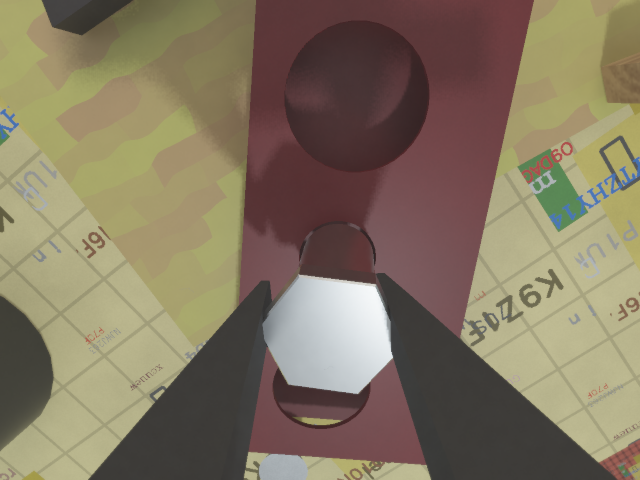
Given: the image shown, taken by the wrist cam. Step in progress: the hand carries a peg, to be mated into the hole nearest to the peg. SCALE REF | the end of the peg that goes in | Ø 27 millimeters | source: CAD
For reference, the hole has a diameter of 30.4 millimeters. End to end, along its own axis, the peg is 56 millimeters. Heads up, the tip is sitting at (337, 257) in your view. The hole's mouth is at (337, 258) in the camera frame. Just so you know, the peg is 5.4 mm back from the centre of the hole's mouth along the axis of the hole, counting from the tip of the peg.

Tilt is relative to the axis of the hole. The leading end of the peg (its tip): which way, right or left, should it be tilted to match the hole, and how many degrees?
Left, 6°

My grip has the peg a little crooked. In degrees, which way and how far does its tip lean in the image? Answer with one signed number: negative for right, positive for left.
-6°

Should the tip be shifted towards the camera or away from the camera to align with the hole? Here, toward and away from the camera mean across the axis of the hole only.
away

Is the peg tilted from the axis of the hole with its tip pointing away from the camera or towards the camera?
towards

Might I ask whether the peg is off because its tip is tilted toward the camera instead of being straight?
Yes

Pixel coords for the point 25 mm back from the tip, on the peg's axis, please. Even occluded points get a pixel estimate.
(334, 286)

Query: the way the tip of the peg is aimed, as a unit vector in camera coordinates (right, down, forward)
[0.08, -0.35, 0.93]

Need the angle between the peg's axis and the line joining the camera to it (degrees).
23°

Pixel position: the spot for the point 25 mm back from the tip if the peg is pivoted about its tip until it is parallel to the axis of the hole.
(342, 282)

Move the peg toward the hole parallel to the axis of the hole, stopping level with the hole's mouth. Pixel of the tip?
(337, 252)

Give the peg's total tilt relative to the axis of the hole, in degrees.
6°
